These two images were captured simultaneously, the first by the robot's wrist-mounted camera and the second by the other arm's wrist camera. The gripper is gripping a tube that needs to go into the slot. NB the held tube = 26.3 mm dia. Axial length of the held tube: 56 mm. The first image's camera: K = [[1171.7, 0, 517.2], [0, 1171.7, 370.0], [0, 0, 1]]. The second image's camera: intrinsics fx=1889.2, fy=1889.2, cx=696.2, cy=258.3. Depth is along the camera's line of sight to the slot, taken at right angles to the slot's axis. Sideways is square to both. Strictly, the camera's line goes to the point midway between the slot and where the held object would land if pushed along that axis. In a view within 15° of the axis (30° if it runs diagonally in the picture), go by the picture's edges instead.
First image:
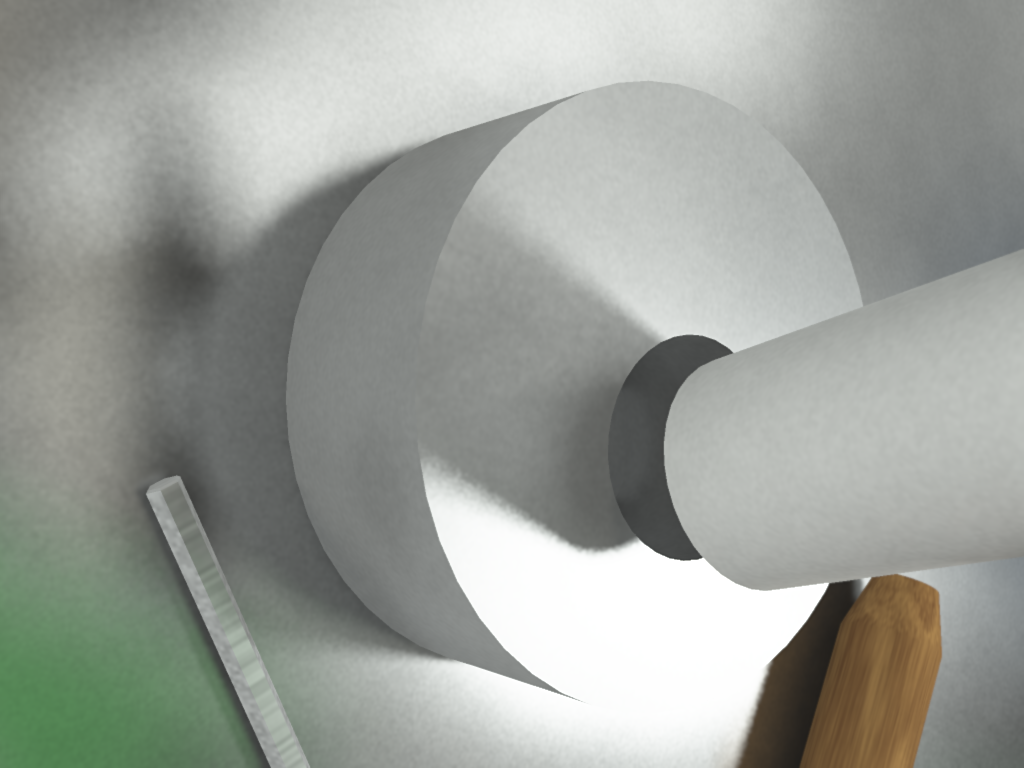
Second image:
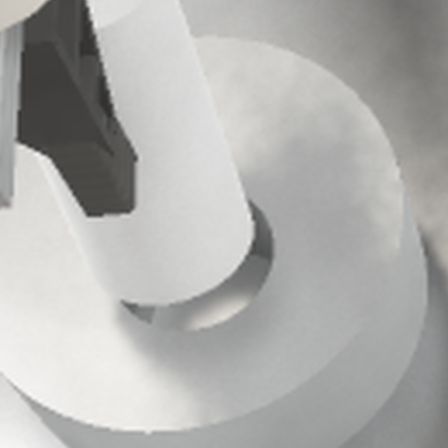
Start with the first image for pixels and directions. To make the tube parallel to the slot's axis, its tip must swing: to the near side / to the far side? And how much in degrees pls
2° to the near side
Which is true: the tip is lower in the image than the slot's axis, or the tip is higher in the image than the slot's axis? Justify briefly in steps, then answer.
Tip at [745, 473], slot at [692, 447]
Gap along the axis ≈ 9.0 mm
Pushed straight in, it lands at [687, 469]
Its miss has a component of 22.0 px toward the bottom of the picture
Scale that way ≈ 8.47 px/mm
Offset = 22.0 / 8.47 = 2.6 mm
Answer: Lower
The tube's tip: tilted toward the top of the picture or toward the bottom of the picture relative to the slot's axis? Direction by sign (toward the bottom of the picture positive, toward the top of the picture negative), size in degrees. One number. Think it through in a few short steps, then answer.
Tip at [745, 473]
30 mm back along its center line: [983, 415]
If it were straight, that would be at [994, 492]
The difference has a component of 76.7 px toward the top of the picture
At about 10.91 px/mm, that's 76.7 / 10.91 = 7.0 mm
Its tail end leans asin(7.0 / 30) = 13° that way, so its tip points toward the bottom of the picture
Answer: 13
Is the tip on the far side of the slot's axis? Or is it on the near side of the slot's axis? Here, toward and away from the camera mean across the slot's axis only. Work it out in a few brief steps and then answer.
The first image: tip at [745, 473], slot at [692, 447]
The second image: tip at [171, 244], slot at [192, 255]
Let g be the gap along the axis, d the offset away from the first image's camera, and s the offset downward in the first image
s ≈ 2.6 mm
In the first image it looks 6.0 mm out along the axis: 0.71 g + 0.7 d - 0.01 s = 6.0
In the second image it looks 3.0 mm out along the axis: 0.51 g - 0.44 d - 0.74 s = 3.0
Solving: g = 9.1 mm, d = -0.6 mm
Answer: Near side
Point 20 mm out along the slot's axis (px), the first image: [830, 455]
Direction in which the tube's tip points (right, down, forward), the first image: [-0.58, 0.25, 0.78]
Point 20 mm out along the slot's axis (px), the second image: [159, 197]
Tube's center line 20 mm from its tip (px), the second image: [137, 158]
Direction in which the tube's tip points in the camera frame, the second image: [0.04, 0.65, 0.76]
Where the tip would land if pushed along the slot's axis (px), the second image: [186, 270]
